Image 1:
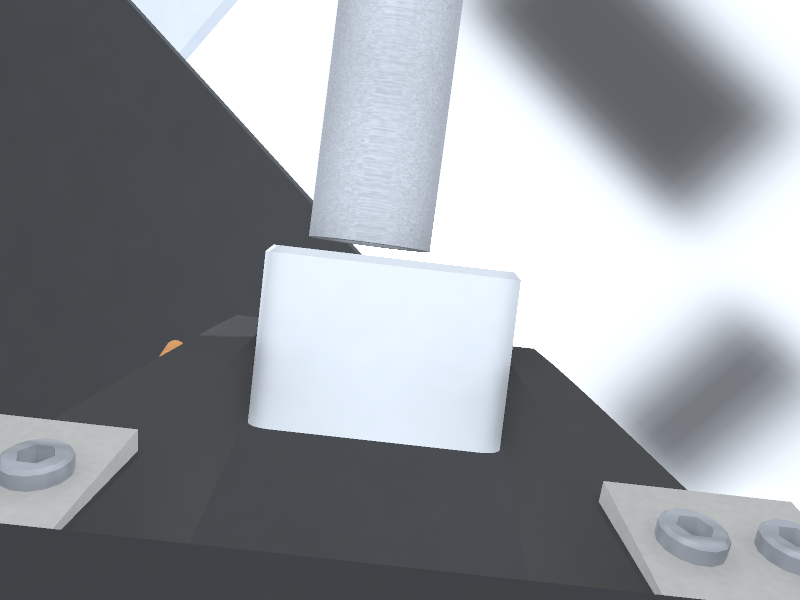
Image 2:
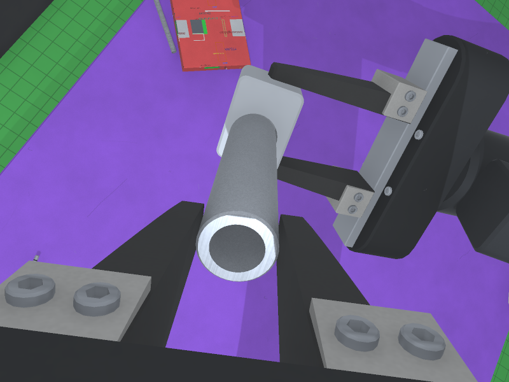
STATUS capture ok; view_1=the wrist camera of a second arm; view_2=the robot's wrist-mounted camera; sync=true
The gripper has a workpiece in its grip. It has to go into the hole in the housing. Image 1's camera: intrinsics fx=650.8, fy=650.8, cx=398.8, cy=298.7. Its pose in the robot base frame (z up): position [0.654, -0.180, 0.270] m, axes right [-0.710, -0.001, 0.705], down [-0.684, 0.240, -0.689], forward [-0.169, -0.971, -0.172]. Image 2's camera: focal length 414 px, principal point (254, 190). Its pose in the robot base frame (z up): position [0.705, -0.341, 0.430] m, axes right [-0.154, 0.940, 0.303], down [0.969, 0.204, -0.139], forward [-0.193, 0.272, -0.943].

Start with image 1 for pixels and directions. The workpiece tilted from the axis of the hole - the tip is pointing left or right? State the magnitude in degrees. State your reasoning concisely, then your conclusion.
Tip at (369, 244)
30 mm back along its center line: (391, 75)
If it were straight, that would be at (388, 74)
The difference has a component of 2.8 px right
At about 5.69 px/mm, that's 2.8 / 5.69 = 0.5 mm
Its tail end leans asin(0.5 / 30) = 1° that way, so its tip points left
Final answer: 1° left
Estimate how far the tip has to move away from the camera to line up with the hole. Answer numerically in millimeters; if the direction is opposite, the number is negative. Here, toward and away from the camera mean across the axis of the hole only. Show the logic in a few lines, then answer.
Image 1: tip at (369, 244), hole at (365, 255)
Image 2: tip at (252, 137), hole at (253, 136)
Let g be the gap along the axis, d the offset away from image 1's camera, and s the offset to the right in image 1
s ≈ 0.5 mm
In image 1 it looks 2.1 mm out along the axis: 1.0 g - 0.01 d = 2.1
In image 2 it looks -0.4 mm across the axis (right is positive): -0.98 d + 0.18 s = -0.4
Solving: g = 2.1 mm, d = 0.5 mm
Final answer: -0.5
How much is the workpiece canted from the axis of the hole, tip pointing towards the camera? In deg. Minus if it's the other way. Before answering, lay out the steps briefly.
Tip at (369, 244)
30 mm back along its center line: (391, 75)
If it were straight, that would be at (388, 74)
The difference has a component of 0.5 px farther from the camera
At about 1.62 px/mm, that's 0.5 / 1.62 = 0.3 mm
Its tail end leans asin(0.3 / 30) = 1° that way, so its tip points closer to the camera
Final answer: 1
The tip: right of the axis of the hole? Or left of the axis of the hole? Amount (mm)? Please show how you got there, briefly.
Tip at (369, 244), hole at (365, 255)
Gap along the axis ≈ 2.1 mm
Pushed straight in, it lands at (368, 256)
Its miss has a component of 3.0 px right
Scale that way ≈ 5.63 px/mm
Offset = 3.0 / 5.63 = 0.5 mm
Final answer: 0.5 mm right
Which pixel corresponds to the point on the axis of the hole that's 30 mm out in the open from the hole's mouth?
(384, 84)
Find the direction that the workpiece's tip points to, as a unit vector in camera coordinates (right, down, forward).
[-0.13, 0.99, 0.04]
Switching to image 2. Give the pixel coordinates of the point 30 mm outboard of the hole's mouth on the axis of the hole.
(250, 161)
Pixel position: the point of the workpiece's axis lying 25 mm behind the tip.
(249, 156)
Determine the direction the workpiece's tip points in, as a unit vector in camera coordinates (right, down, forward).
[0.04, -0.43, 0.90]
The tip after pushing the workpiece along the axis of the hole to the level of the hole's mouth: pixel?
(252, 135)
